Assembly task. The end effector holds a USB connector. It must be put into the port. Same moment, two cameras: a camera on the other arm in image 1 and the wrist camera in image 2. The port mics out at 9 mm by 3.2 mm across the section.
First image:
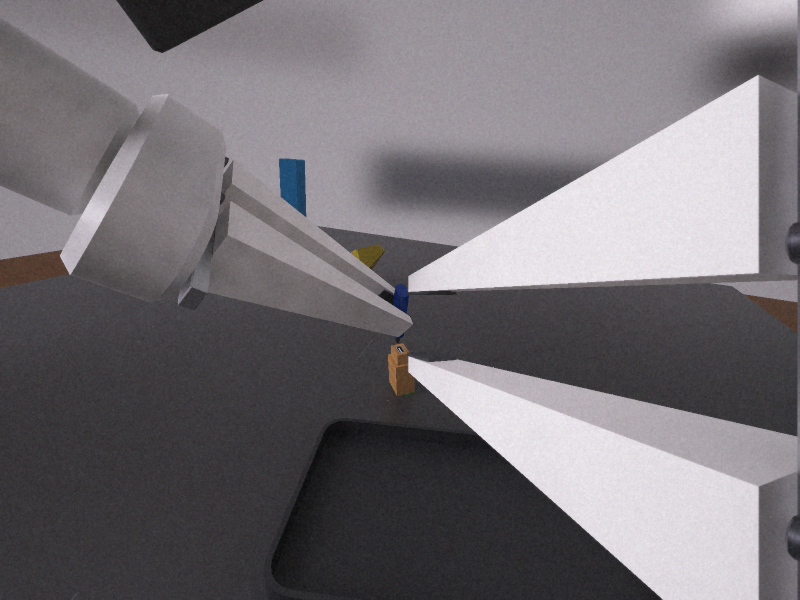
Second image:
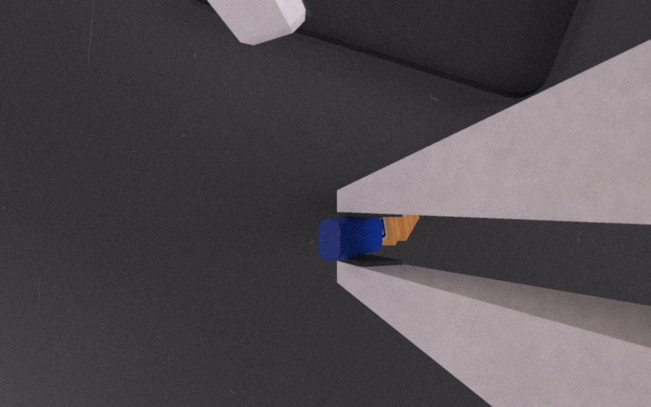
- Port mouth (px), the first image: [400, 349]
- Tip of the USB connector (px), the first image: [396, 338]
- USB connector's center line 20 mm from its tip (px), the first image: [398, 318]
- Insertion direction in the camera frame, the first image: [0.03, 0.92, 0.38]
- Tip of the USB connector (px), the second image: [379, 232]
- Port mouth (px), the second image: [380, 227]
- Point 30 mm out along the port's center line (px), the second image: [354, 263]
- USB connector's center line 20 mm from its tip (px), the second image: [359, 235]
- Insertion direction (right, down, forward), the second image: [0.38, -0.37, 0.85]
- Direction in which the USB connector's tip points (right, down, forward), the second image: [0.42, 0.00, 0.91]
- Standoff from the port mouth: 10.6 mm
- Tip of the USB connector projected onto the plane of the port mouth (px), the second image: [387, 220]
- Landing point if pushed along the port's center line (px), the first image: [397, 351]
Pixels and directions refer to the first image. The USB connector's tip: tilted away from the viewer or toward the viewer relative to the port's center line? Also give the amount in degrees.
21 degrees away
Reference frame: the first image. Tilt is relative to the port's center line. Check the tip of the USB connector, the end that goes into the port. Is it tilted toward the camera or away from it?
Away from it
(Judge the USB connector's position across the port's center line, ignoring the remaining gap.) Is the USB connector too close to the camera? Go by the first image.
Yes.
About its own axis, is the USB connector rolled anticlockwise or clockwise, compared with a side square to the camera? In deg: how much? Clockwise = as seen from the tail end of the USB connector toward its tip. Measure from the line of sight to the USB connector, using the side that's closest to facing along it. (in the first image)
Hard to tell from this view: somewhere between 7 degrees anticlockwise and 46 degrees anticlockwise. I'd look again from closer, or from another side.
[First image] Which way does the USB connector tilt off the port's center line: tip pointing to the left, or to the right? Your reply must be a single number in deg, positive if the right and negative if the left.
-6
